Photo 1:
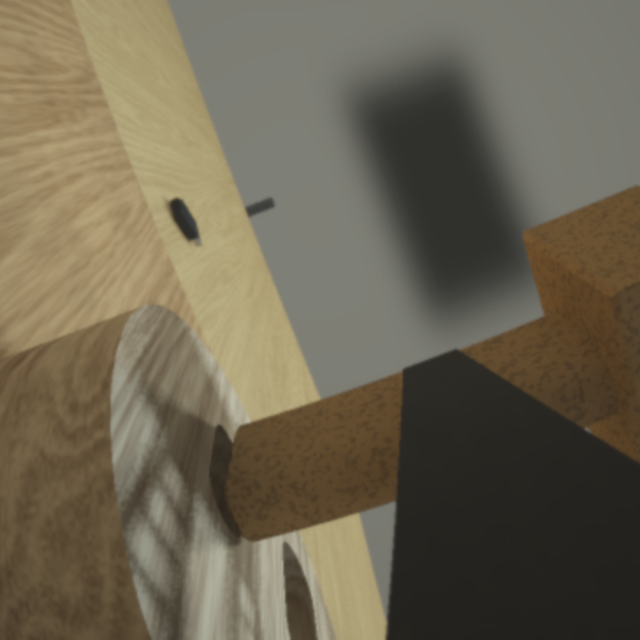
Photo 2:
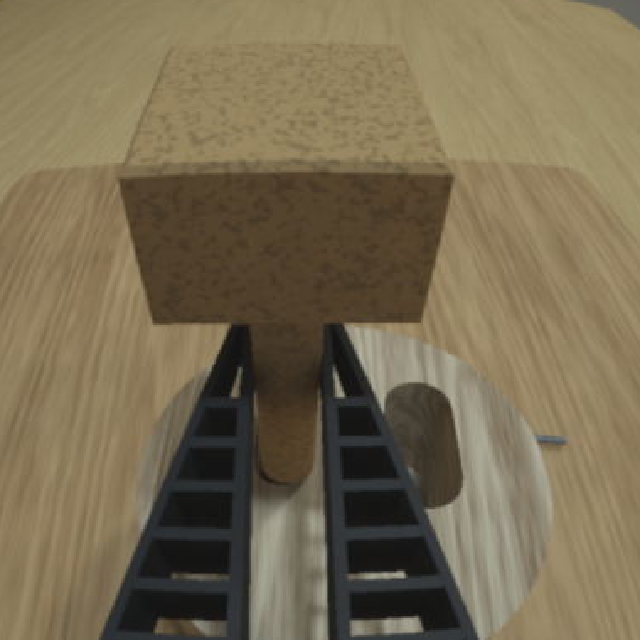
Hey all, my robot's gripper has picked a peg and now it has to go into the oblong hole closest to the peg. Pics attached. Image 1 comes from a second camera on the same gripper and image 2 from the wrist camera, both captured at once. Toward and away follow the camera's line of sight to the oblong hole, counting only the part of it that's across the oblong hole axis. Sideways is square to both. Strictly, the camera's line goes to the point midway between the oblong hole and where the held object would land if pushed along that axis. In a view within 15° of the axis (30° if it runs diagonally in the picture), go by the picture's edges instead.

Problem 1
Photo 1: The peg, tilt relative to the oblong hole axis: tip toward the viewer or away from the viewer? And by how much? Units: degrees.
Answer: 4.8 deg away

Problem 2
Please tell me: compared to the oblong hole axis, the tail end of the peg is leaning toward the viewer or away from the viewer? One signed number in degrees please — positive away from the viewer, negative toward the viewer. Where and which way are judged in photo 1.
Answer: -4.8

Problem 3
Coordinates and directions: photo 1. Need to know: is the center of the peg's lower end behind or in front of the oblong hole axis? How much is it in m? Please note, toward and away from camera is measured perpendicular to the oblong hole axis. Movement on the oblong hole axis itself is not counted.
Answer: 0.0002 m in front

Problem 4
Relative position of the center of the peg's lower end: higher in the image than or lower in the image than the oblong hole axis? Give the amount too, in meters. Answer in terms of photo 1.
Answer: 0.0015 m lower

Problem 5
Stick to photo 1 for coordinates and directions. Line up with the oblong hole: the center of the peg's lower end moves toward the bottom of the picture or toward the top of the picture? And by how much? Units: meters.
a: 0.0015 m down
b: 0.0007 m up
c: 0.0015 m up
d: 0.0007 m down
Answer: c

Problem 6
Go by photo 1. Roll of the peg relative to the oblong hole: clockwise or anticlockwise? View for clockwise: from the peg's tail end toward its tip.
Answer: Anticlockwise

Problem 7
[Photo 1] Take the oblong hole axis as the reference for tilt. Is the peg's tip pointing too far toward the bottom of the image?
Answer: No

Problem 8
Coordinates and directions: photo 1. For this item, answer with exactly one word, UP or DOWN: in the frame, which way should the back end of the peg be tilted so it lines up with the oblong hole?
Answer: UP

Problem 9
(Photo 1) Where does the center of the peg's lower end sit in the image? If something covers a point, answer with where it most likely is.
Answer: (243, 481)

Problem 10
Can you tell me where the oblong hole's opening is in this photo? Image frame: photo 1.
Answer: (228, 477)

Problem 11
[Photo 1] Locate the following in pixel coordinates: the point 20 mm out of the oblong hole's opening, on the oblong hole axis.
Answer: (333, 440)

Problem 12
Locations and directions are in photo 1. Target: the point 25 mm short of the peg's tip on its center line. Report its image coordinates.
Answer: (377, 439)

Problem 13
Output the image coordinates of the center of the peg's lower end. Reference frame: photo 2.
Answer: (287, 434)

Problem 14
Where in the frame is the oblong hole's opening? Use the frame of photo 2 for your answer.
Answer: (282, 437)

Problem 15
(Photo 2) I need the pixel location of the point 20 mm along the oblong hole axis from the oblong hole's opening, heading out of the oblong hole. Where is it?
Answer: (282, 386)

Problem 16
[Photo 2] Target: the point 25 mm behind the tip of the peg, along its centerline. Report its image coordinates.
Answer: (287, 375)

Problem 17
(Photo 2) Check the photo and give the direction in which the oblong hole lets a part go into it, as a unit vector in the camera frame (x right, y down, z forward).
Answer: [0.00, 0.70, 0.72]

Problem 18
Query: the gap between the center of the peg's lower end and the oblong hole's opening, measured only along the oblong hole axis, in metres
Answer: 0.0024

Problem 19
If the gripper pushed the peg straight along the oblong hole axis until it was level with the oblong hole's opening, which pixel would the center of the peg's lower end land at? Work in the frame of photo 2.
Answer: (287, 440)

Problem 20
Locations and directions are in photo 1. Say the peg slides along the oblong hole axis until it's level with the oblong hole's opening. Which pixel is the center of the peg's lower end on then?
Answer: (231, 485)

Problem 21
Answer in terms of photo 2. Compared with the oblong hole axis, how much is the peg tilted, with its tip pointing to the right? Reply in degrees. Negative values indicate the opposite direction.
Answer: 0.2

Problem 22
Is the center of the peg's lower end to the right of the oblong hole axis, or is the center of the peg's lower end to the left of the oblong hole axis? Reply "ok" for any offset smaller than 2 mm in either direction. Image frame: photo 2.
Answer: ok
